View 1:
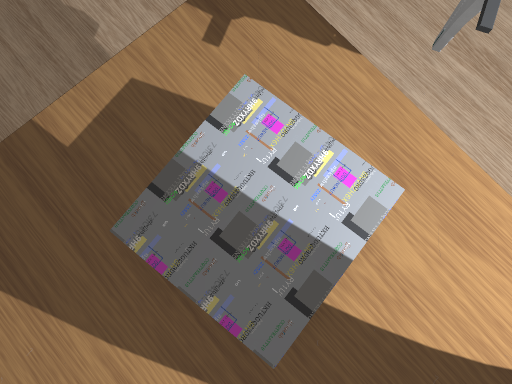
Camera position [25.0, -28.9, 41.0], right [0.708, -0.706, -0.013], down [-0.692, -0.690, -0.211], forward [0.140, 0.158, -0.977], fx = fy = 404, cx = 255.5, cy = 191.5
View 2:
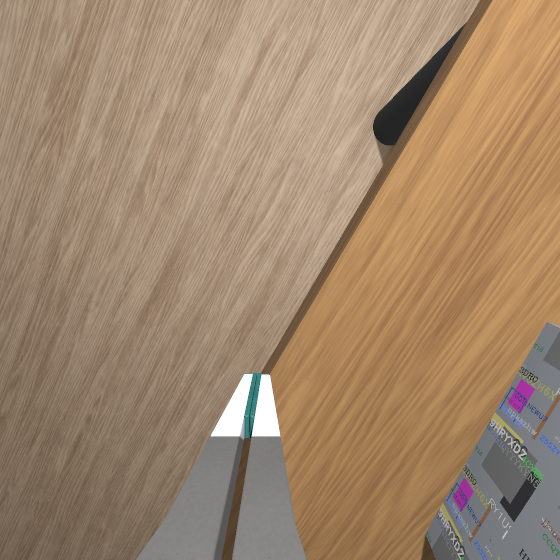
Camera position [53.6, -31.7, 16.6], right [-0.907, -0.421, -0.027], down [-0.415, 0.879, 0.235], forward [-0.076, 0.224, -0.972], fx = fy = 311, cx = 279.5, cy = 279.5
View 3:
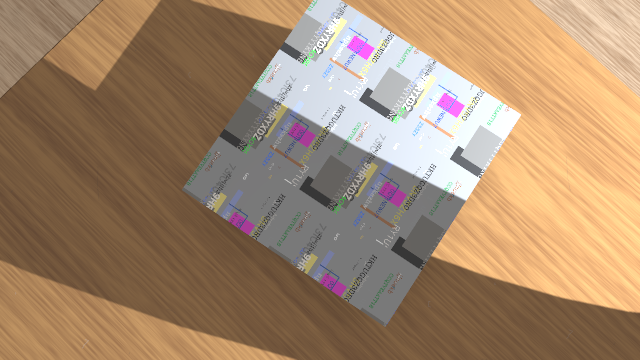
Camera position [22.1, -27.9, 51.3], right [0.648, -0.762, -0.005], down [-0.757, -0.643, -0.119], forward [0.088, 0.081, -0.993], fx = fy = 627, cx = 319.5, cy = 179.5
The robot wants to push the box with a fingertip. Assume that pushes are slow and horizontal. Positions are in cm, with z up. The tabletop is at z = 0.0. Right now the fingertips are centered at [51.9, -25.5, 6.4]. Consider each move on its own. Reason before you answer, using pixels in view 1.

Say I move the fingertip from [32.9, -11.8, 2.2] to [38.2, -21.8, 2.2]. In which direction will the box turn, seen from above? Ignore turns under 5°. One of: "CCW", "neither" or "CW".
Center of mass: [258, 219]
Path: [197, 104] to [303, 134]
Looking along the push, its line passes 10.0 cm left of the center of mass.
Pushing on the left turns it clockwise.
Answer: CW

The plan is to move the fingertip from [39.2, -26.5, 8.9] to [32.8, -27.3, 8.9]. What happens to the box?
Center of mass: [258, 219]
Path: [360, 136] to [315, 195]
Looking along the push, its line passes 2.8 cm left of the center of mass.
Pushing on the left turns it clockwise.
Answer: It slides, and turns clockwise by about 10° (seen from above).

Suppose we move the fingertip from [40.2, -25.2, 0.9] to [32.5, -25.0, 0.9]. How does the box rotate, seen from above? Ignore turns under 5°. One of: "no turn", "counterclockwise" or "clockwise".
Center of mass: [258, 219]
Path: [338, 147] to [286, 197]
Looking along the push, its line passes 0.1 cm right of the center of mass.
That leaves almost no lever to turn it.
Answer: no turn
